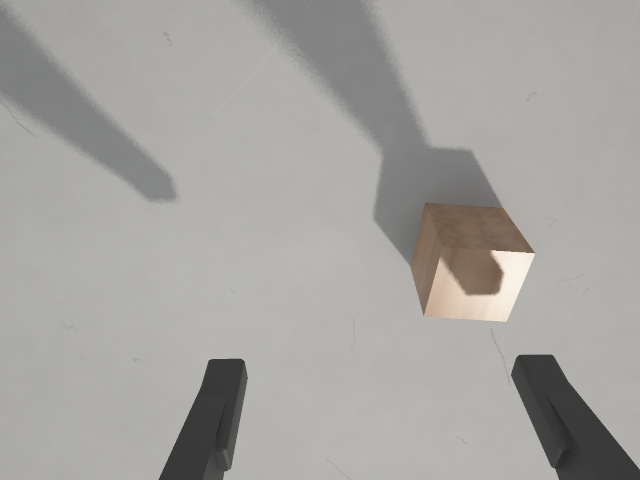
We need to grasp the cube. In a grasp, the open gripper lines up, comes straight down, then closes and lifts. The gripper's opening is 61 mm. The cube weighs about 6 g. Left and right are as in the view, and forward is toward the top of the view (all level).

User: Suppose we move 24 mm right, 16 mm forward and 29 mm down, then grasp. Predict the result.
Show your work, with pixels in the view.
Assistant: Open fingertips: (345, 242) and (577, 237)
Their height above the table: 7 mm
Way in: clear.
The fingers overlap it by 14 mm from their tips.
Width at the pads: 21 mm
Once gripped, the pads press on it about 5° from head-on.
Weight: about 6 g
Center of mass: (464, 260), 4 mm horizontally from the middle of where it's gripped
The pads can hold that.
Answer: It's held firmly, and lifts cleanly.

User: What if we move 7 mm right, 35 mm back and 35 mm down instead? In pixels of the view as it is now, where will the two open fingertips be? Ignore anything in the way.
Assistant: (292, 355) and (470, 353)

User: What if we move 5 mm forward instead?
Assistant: (244, 352) and (518, 348)
